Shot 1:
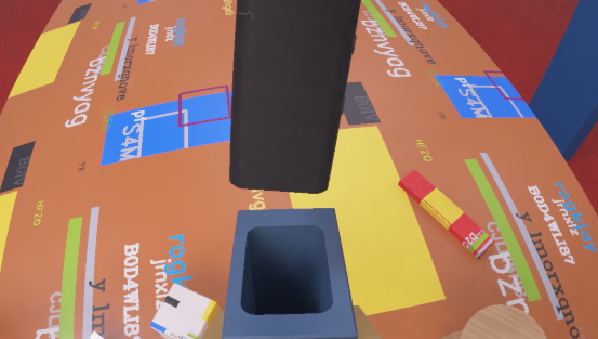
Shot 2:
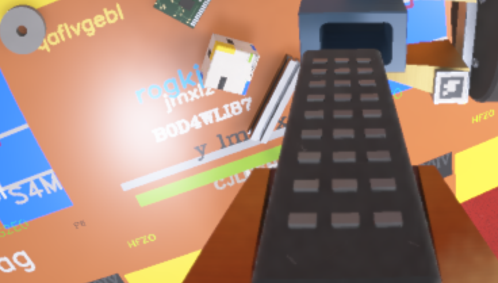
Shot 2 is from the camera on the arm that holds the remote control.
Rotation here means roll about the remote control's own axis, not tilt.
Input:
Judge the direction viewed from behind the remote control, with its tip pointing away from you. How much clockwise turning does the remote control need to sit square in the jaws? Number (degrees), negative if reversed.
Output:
0
